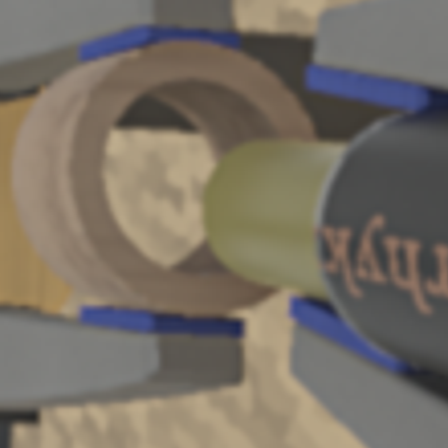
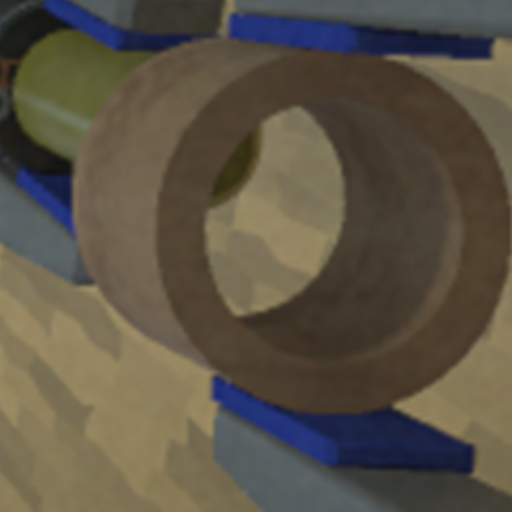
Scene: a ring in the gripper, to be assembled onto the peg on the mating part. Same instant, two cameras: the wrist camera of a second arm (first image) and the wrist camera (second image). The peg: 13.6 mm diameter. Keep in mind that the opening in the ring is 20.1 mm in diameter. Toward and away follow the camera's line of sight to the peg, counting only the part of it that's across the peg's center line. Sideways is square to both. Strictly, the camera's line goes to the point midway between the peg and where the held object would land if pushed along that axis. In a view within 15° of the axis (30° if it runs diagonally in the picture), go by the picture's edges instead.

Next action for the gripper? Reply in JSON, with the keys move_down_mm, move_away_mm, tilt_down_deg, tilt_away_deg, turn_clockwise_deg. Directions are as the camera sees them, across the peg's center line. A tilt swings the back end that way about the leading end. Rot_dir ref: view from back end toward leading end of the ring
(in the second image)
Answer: {"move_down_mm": -3.2, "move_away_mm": 1.1, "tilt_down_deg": 5, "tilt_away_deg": 4, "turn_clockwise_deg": 0}
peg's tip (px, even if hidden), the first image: x=259, y=209
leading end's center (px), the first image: x=198, y=175
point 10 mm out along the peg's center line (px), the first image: x=211, y=201
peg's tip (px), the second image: x=204, y=146
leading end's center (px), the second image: x=230, y=198
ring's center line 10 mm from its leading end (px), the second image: x=298, y=220
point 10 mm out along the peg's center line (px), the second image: x=269, y=175
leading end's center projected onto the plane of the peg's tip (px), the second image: x=178, y=173
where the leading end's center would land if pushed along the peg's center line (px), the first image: x=238, y=181

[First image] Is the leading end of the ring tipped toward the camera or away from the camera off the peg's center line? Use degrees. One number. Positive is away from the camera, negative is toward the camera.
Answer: 2
